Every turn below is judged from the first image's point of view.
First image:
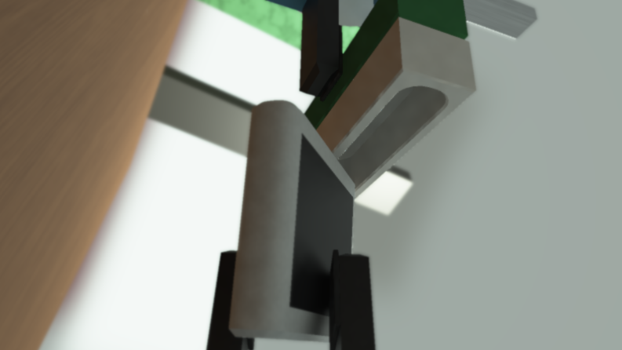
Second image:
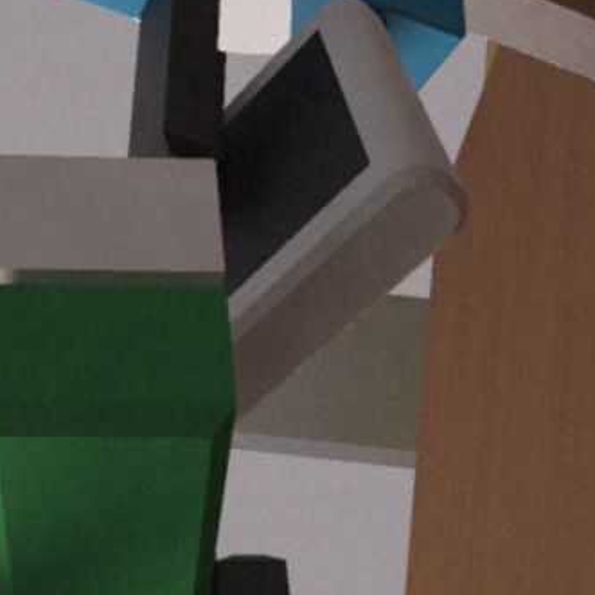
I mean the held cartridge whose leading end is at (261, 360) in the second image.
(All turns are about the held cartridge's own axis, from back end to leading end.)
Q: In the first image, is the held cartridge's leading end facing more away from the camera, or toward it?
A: Away

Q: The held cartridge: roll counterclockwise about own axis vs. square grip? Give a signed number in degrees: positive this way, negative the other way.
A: 20
